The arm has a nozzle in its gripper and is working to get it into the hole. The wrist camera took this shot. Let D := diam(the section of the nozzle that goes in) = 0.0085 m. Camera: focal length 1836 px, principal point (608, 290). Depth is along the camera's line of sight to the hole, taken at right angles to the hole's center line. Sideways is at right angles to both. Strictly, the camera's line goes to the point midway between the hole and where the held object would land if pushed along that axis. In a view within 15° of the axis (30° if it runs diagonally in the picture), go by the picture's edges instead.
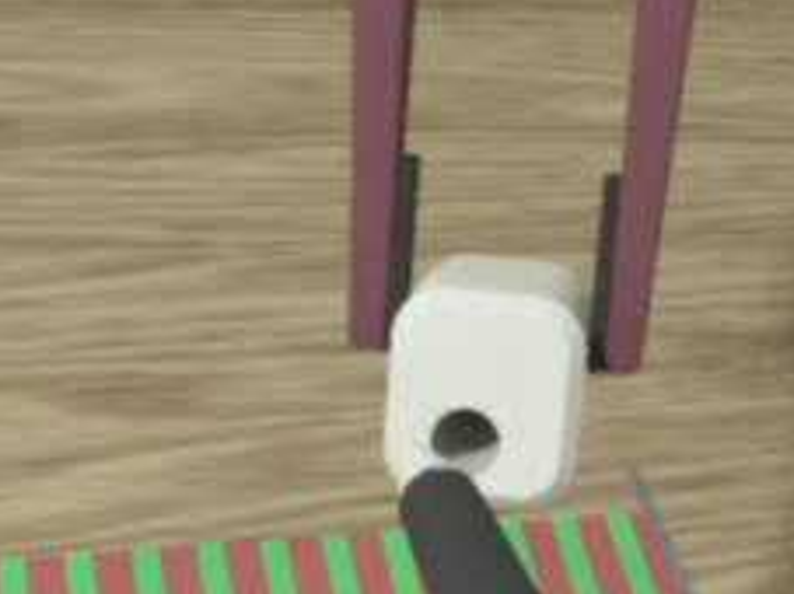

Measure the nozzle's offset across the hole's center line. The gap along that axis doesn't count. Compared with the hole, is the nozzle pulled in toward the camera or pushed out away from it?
Pulled in
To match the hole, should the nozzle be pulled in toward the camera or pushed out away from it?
Pushed out
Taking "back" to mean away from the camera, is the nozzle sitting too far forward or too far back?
too far forward
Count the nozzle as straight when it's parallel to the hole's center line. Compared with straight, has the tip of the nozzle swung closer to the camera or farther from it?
farther
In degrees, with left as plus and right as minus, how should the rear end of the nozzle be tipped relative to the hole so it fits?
+11°
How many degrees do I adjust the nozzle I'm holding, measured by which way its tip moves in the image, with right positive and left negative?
11°
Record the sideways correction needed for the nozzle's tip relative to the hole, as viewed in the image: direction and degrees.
Right, 11°
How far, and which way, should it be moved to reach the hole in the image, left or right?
6.1 mm right
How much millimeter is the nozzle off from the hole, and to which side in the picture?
6.1 mm to the left
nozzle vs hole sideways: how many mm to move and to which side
6.1 mm, right
